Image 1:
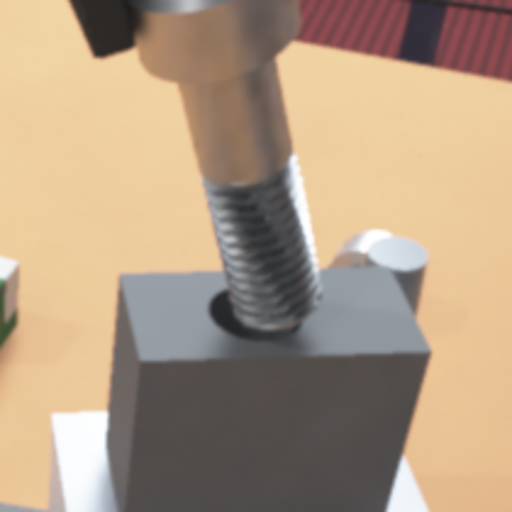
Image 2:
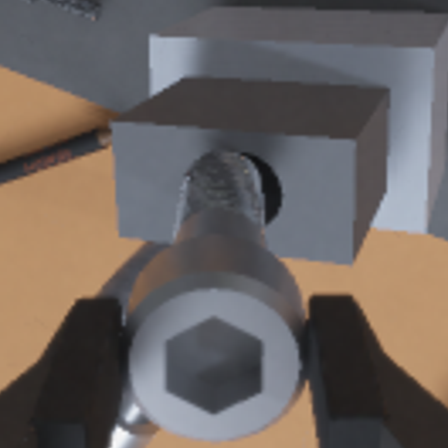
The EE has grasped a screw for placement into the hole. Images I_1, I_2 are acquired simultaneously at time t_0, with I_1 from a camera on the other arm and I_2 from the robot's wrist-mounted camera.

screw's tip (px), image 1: (277, 303)
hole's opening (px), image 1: (255, 312)
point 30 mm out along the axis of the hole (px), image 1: (275, 197)
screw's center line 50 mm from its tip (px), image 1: (235, 111)
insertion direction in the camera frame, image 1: [-0.03, 0.75, 0.66]
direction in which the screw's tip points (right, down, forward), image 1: [0.29, 0.70, 0.66]
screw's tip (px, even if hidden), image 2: (221, 186)
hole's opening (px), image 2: (242, 192)
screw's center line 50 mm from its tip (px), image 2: (218, 274)
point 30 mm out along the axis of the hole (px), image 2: (200, 238)
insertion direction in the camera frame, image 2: [0.32, -0.29, 0.90]
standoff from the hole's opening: 4.6 mm
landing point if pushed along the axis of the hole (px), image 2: (227, 180)
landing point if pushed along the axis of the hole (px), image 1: (274, 319)

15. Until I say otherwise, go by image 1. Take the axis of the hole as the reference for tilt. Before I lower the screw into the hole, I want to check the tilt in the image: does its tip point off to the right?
Yes

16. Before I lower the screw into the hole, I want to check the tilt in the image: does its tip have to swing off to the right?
No

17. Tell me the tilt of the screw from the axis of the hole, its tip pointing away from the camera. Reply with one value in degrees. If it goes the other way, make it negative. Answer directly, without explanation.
+7

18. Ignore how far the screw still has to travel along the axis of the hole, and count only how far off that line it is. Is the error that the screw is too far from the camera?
No

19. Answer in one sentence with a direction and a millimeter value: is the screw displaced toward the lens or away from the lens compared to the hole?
It is displaced 1.5 mm toward the lens.
